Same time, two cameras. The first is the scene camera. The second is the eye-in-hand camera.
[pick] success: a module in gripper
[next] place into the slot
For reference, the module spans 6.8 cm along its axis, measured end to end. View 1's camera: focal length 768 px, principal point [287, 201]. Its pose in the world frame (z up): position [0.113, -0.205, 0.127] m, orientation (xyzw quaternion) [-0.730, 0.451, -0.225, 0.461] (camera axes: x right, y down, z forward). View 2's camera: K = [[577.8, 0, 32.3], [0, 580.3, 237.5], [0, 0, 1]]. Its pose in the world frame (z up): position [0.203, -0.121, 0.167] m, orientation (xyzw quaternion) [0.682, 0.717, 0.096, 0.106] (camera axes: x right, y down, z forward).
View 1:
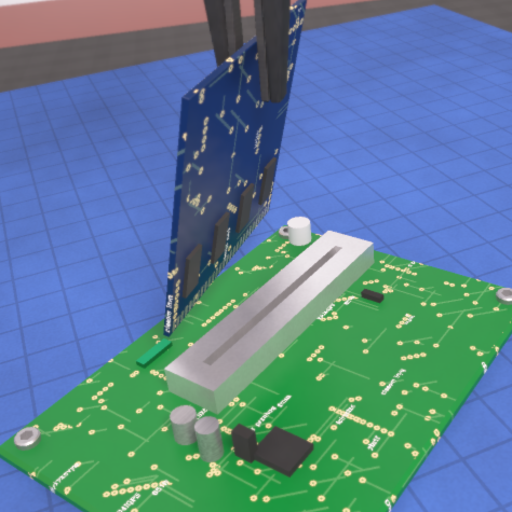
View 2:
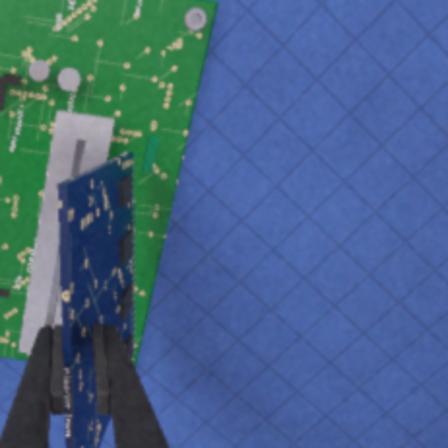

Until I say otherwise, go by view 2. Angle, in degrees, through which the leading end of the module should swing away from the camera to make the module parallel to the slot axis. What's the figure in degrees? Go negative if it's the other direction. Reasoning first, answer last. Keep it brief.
Leading end at [131, 257]
50 mm back along its center line: [91, 319]
If it were straight, that would be at [168, 338]
The difference has a component of 33.5 px closer to the camera
At about 4.72 px/mm, that's 33.5 / 4.72 = 7.1 mm
Its back end leans asin(7.1 / 50) = 8° that way, so its leading end points farther from the camera
Final answer: -8
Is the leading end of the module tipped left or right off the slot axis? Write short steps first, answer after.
Leading end at [131, 257]
50 mm back along its center line: [91, 319]
If it were straight, that would be at [168, 338]
The difference has a component of 68.8 px left
At about 5.19 px/mm, that's 68.8 / 5.19 = 13.3 mm
Its back end leans asin(13.3 / 50) = 15° that way, so its leading end points right
Final answer: right
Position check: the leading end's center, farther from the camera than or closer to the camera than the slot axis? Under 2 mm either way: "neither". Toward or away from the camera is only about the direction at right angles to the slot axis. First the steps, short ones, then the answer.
View 2: leading end at [131, 257], slot at [63, 242]
View 1: leading end at [221, 266], slot at [279, 299]
Let g be the gap along the axis, d the offset away from view 2's camera, and s the offset to the right in view 2
s ≈ 17.1 mm
In view 2 it looks 5.8 mm out along the axis: 0.29 g + 0.94 d - 0.17 s = 5.8
In view 1 it looks 10.5 mm out along the axis: 0.82 g + 0.56 d + 0.14 s = 10.5
Solving: g = 4.5 mm, d = 7.9 mm
Final answer: farther
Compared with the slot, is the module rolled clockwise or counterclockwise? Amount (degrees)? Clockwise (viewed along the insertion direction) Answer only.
12° counterclockwise
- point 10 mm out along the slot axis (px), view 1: [275, 267]
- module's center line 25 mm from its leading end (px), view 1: [231, 195]
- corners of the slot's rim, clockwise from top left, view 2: [76, 139], [86, 140], [51, 336], [43, 335]
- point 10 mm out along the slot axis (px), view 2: [64, 253]
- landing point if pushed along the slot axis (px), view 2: [129, 252]
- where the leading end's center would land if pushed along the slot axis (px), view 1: [223, 280]
